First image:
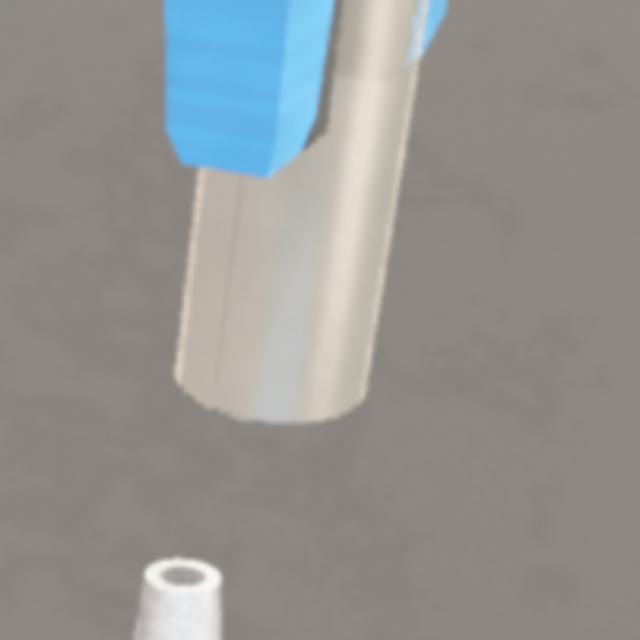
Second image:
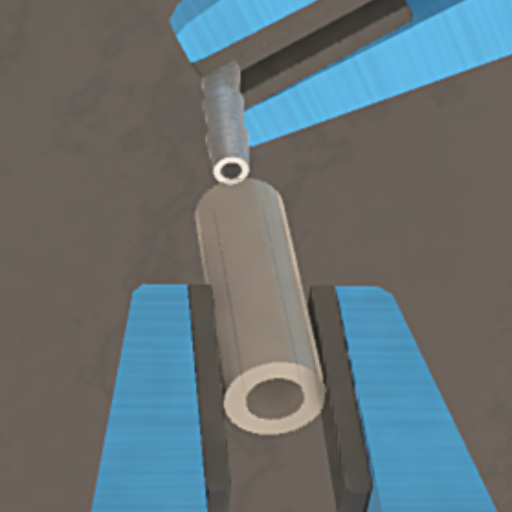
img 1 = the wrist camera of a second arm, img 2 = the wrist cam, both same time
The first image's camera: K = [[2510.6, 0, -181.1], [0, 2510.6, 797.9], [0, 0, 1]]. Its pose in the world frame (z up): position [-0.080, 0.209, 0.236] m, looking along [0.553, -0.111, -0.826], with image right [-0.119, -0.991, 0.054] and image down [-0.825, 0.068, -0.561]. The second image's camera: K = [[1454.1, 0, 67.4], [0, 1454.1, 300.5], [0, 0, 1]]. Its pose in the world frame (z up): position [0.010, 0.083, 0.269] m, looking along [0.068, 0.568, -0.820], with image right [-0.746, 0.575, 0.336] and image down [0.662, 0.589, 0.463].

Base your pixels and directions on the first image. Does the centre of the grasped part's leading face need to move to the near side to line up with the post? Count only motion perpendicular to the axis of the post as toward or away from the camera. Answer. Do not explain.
No
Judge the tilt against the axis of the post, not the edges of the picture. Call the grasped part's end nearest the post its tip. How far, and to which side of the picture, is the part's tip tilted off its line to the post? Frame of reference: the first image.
2° to the left
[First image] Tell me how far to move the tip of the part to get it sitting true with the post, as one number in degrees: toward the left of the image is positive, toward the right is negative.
-2°
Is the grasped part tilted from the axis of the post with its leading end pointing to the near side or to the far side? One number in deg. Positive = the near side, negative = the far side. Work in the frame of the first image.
-3
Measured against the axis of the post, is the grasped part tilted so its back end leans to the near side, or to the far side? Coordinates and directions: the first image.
Near side
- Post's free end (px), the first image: (182, 576)
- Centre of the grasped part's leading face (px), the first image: (269, 386)
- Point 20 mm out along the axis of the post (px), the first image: (214, 193)
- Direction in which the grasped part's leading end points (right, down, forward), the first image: [-0.03, 0.82, 0.56]
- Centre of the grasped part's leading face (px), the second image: (239, 211)
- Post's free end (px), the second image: (231, 170)
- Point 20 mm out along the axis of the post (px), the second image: (246, 296)
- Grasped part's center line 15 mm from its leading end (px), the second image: (257, 307)
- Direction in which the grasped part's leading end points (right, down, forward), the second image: [-0.03, -0.66, 0.75]
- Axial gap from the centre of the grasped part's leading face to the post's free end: 10.9 mm
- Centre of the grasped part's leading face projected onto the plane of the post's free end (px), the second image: (231, 145)
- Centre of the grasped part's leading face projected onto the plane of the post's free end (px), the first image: (249, 588)
